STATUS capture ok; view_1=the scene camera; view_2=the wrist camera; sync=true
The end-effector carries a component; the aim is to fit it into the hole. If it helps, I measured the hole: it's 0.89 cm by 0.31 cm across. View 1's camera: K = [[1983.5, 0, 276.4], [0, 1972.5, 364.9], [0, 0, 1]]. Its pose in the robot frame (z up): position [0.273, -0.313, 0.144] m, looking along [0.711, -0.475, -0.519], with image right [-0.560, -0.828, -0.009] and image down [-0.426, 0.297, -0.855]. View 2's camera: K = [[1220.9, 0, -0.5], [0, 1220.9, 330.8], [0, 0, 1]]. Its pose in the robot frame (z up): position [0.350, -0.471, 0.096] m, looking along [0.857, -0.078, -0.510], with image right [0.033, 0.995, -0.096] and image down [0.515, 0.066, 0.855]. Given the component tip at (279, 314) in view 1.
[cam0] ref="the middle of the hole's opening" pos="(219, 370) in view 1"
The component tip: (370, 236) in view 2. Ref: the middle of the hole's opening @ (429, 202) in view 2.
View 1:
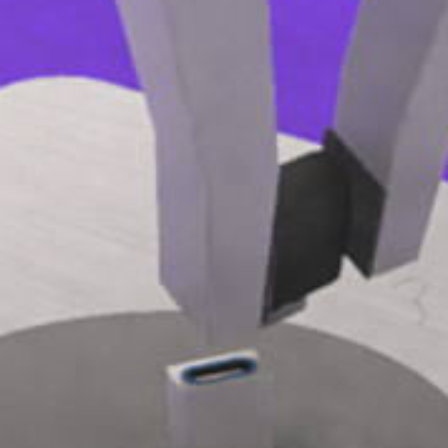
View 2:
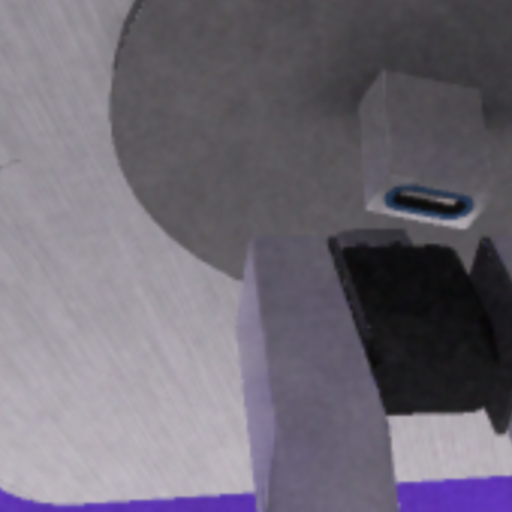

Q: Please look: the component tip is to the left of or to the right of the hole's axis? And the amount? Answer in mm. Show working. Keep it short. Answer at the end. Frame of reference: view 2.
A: Tip at (370, 236), hole at (429, 202)
Gap along the axis ≈ 7.5 mm
Pushed straight in, it lands at (366, 184)
Its miss has a component of 60.7 px left
Scale that way ≈ 9.01 px/mm
Offset = 60.7 / 9.01 = 6.7 mm
Answer: Left, 6.7 mm
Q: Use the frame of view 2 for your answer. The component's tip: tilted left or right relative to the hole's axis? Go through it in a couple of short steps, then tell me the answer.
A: Tip at (370, 236)
20 mm back along its center line: (416, 353)
If it were straight, that would be at (381, 392)
The difference has a component of 38.7 px right
At about 10.22 px/mm, that's 38.7 / 10.22 = 3.8 mm
Its tail end leans asin(3.8 / 20) = 11° that way, so its tip points left
Answer: Left
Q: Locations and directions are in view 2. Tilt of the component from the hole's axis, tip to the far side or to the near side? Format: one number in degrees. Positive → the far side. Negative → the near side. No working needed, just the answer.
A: 17
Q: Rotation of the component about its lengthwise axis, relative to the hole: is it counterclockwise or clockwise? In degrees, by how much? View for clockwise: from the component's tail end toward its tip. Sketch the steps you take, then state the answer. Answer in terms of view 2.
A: Across its tip, its midline runs from (334, 237) to (406, 235)
Matched to the hole, that would run from (336, 230) to (404, 242)
So it's rolled about 14° counterclockwise
Answer: Counterclockwise, 14°
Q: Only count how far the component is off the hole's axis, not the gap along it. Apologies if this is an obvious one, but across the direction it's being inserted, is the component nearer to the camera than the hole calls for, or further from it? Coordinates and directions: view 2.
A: nearer
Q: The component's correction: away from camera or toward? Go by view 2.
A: Away from the camera.
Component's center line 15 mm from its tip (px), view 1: (289, 237)
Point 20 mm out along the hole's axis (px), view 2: (444, 349)
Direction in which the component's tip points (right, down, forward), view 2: [0.00, -0.64, 0.76]
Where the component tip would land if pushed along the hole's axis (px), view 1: (279, 362)
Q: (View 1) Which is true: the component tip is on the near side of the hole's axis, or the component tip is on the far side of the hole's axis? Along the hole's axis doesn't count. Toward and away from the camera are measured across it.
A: Far side
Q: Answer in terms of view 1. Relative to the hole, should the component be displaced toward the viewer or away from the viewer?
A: Toward the viewer
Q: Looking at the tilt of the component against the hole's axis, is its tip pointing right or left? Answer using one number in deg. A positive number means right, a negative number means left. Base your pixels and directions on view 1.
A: -5
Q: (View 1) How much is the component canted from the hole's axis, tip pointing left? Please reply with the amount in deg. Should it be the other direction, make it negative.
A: 5
